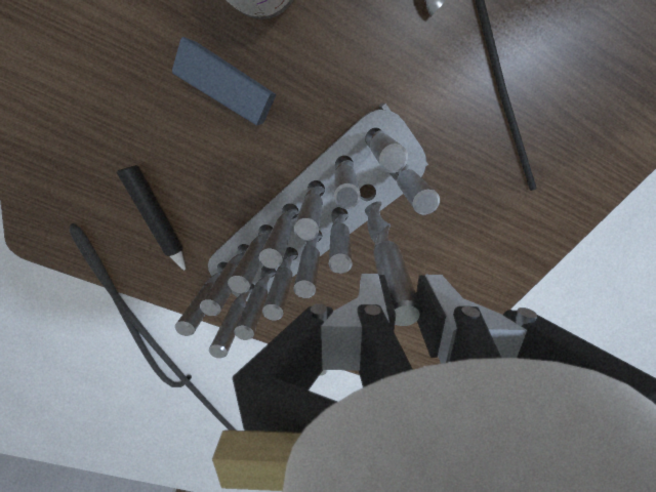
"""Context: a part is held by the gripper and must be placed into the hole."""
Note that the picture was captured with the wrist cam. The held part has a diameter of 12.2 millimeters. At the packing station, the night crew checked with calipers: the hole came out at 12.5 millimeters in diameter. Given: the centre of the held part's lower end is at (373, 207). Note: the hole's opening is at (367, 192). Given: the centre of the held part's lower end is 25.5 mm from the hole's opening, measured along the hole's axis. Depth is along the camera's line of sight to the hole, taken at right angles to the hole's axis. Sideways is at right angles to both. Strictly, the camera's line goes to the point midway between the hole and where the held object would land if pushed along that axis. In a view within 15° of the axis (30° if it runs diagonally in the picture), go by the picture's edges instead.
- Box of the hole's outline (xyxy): [358, 184, 376, 201]
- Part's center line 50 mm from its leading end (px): (385, 249)
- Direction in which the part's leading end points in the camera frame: [0.02, -0.52, 0.85]
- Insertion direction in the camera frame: [0.03, -0.47, 0.88]
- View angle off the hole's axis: 18.3 deg
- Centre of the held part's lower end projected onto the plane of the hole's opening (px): (369, 194)
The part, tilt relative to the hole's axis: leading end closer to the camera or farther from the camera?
Closer
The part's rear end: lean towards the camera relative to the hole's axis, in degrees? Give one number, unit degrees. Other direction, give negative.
-3.4
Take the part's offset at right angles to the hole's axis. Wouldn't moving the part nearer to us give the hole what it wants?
Yes
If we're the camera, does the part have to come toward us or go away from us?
toward us
